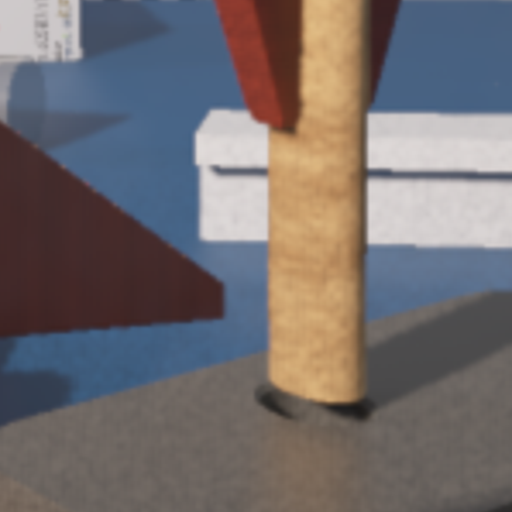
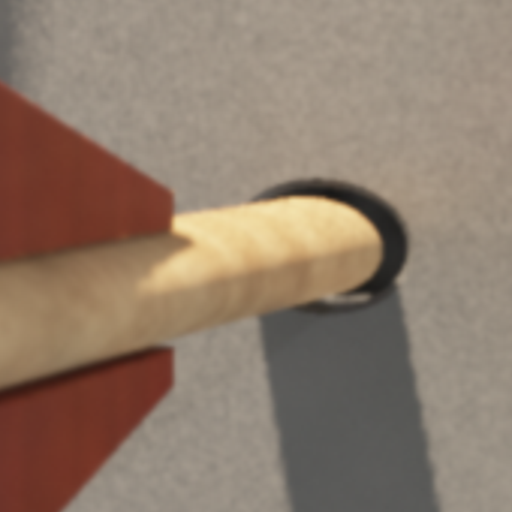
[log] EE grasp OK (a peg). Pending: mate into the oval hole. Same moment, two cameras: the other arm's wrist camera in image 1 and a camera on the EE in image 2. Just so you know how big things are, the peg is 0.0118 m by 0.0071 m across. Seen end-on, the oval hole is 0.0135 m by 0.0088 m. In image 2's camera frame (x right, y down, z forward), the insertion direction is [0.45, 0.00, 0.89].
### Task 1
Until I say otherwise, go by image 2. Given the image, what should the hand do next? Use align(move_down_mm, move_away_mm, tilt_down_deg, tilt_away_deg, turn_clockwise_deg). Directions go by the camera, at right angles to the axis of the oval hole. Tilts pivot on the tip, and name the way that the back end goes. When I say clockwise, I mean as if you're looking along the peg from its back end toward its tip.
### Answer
align(0.1, -0.2, 0, 0, 0)
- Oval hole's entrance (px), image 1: (315, 402)
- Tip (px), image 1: (316, 383)
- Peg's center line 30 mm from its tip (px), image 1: (317, 84)
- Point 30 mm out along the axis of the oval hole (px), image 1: (316, 105)
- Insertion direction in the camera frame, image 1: [0.01, 0.96, 0.27]
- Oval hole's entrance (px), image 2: (319, 246)
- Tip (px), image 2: (306, 247)
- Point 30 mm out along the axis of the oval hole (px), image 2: (125, 288)
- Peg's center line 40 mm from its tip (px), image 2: (15, 309)
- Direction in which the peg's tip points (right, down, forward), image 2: [0.45, 0.00, 0.89]
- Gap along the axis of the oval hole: 2 mm
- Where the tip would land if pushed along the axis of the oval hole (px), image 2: (317, 245)
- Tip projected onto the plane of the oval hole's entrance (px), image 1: (316, 403)
